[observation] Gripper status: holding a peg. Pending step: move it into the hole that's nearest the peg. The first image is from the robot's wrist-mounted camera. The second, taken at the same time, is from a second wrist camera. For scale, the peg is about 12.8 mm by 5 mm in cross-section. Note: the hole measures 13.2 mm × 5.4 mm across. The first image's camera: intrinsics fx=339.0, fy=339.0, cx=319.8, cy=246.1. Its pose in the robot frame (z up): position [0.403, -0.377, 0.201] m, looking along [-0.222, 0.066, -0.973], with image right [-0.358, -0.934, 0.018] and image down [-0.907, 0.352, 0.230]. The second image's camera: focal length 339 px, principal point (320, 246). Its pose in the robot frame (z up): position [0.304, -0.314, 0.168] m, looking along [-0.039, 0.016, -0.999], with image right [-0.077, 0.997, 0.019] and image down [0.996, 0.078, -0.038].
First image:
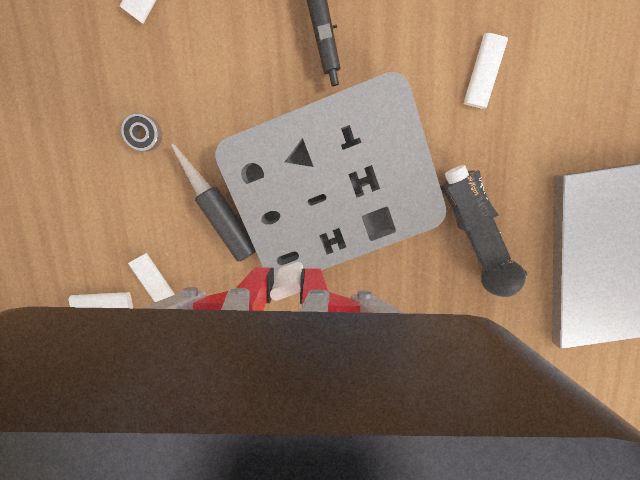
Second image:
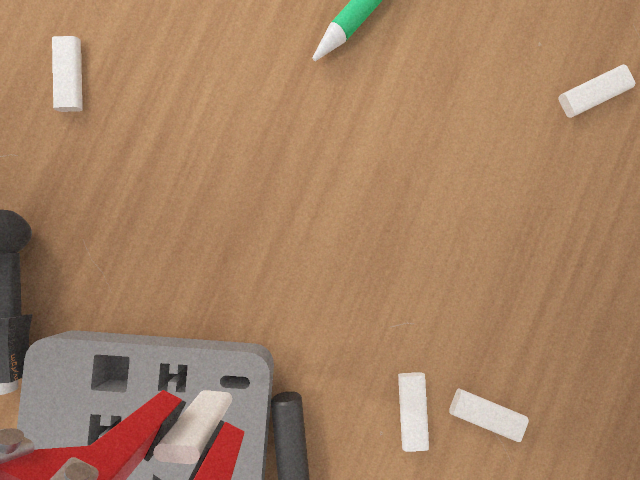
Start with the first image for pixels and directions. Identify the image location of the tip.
(290, 269)

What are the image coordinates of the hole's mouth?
(287, 258)

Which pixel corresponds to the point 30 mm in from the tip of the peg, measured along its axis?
(286, 287)

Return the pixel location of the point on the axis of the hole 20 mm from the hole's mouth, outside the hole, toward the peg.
(284, 268)

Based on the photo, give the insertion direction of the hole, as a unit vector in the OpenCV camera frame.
[-0.02, -0.23, 0.97]

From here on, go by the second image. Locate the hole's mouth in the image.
(234, 382)

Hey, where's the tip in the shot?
(215, 397)

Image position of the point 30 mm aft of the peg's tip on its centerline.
(183, 443)

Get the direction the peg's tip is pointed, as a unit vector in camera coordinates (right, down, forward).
[0.00, 0.00, 1.00]

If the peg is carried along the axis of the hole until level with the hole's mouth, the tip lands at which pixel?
(228, 378)

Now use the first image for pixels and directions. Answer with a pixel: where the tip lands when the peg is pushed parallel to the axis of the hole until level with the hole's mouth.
(293, 258)

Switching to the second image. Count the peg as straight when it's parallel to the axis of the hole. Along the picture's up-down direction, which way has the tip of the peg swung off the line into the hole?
Upward

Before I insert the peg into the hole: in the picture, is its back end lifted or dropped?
Dropped

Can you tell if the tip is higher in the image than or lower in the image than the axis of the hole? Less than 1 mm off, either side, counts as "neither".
Higher

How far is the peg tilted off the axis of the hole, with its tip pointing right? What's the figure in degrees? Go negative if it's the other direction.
1.1

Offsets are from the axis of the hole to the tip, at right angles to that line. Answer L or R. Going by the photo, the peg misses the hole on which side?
L

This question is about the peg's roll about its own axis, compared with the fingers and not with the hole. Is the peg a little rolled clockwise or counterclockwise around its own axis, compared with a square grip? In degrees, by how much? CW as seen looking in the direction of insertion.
Counterclockwise, 21.7°
